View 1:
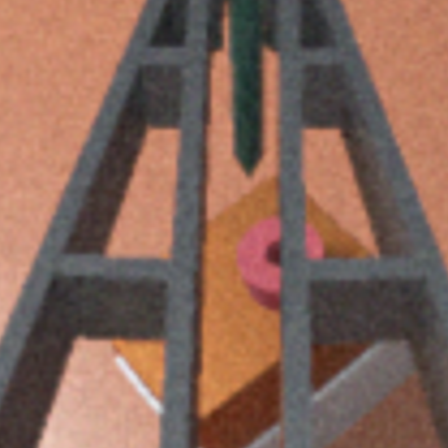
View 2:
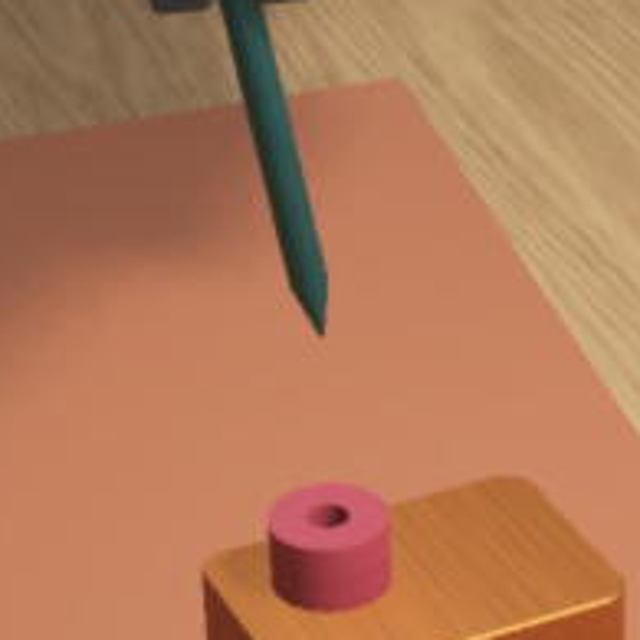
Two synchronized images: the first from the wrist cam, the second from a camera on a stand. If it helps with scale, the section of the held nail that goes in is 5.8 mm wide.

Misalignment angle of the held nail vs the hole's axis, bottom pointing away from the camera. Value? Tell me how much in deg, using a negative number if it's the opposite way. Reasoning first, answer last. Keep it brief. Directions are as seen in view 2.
If it were straight, the held nail would be seen about 60° from end-on
It's seen about 63° from end-on
Its top leans 63 - 60 = 3° away from the camera, so its bottom points toward the camera
Answer: -3
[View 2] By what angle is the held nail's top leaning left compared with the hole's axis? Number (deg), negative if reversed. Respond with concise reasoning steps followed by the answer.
Bottom at (322, 336)
50 mm back along its center line: (245, 22)
If it were straight, that would be at (305, 21)
The difference has a component of 60.2 px left
At about 7.26 px/mm, that's 60.2 / 7.26 = 8.3 mm
Its top leans asin(8.3 / 50) = 10° that way, so its bottom points right
Answer: 10
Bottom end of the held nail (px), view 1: (249, 176)
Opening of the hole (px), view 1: (279, 253)
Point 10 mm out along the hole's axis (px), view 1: (271, 230)
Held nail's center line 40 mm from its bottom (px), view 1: (247, 41)
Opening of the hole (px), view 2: (328, 516)
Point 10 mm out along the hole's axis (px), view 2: (325, 459)
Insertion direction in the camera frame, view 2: [0.07, 0.88, 0.47]
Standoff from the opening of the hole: 31.1 mm
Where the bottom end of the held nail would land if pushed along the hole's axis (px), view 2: (331, 516)
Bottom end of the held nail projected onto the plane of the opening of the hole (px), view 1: (276, 253)
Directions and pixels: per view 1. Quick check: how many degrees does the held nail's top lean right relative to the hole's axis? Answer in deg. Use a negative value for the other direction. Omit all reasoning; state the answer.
10
